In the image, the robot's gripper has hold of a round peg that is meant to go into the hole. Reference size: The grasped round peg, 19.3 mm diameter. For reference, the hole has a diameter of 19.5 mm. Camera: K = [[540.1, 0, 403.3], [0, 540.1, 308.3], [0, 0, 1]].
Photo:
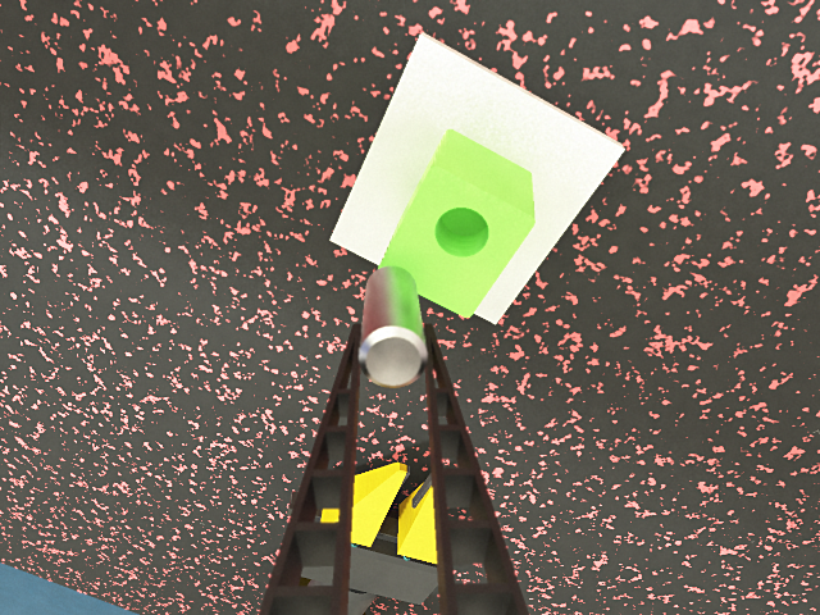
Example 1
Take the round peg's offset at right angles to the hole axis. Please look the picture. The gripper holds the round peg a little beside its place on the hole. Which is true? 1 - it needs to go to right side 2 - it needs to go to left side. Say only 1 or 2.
1

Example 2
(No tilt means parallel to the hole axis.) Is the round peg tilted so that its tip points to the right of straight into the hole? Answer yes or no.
no

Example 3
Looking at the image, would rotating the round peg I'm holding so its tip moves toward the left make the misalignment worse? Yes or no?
Yes

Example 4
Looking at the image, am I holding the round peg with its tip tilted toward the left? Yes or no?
Yes

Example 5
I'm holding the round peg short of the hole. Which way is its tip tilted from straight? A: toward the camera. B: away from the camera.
B

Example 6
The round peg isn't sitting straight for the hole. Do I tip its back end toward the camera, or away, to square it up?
Away

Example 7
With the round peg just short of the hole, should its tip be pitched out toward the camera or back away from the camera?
Out toward the camera

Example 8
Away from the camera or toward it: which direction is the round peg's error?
Away from the camera.

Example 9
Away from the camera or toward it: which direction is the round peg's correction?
Toward the camera.

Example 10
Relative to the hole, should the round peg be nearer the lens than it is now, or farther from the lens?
Nearer
